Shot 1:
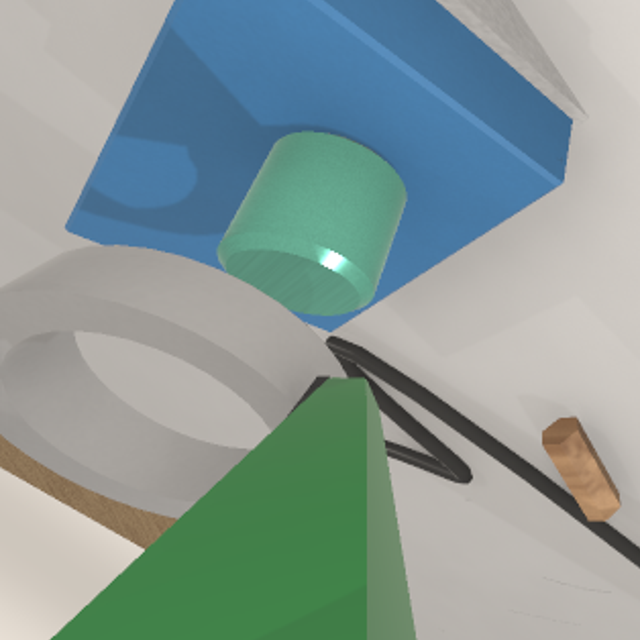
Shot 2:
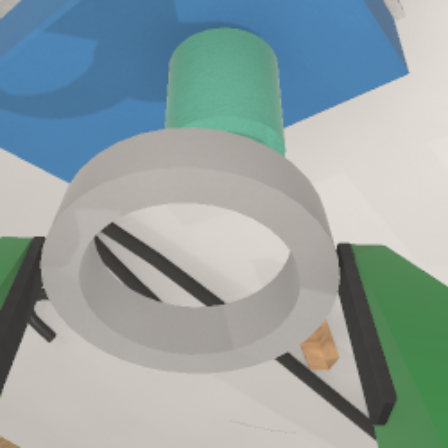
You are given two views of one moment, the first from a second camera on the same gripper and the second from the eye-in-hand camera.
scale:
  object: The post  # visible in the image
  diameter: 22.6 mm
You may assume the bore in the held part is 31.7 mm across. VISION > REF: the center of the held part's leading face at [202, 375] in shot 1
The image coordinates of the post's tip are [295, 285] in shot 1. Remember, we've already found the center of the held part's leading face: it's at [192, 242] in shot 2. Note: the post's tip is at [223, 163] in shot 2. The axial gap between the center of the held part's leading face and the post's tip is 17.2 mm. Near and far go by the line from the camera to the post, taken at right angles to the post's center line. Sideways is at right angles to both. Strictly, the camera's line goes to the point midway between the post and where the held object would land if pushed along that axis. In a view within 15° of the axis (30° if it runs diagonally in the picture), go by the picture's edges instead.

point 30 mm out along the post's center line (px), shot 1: [213, 473]
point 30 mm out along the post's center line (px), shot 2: [225, 328]
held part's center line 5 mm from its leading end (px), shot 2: [190, 265]
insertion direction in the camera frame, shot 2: [0.02, -0.85, 0.53]
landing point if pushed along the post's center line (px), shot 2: [194, 153]
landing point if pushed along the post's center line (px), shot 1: [251, 274]

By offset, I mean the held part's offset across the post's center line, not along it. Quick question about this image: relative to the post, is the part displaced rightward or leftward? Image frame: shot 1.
It's displaced leftward.

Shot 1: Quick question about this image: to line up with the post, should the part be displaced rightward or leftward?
It should be displaced rightward.

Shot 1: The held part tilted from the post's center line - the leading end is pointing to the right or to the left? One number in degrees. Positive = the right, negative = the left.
15

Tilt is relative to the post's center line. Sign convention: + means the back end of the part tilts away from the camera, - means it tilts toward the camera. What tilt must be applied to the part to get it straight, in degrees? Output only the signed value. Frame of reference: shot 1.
+16

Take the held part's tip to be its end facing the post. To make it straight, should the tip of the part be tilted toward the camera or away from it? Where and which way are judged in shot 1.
The tip should be tilted 16° toward the camera.

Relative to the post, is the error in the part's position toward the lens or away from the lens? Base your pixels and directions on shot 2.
Toward the lens

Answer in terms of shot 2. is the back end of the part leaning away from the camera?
no
